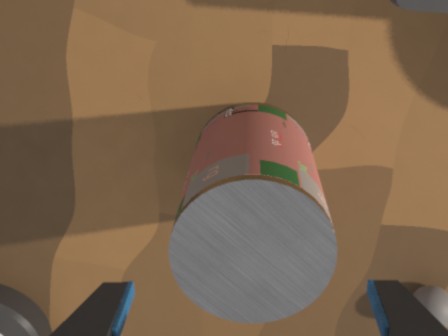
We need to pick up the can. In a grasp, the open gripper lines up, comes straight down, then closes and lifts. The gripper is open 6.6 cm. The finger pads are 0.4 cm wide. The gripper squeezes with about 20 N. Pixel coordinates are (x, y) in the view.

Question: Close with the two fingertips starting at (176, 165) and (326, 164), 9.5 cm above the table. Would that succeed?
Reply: No.
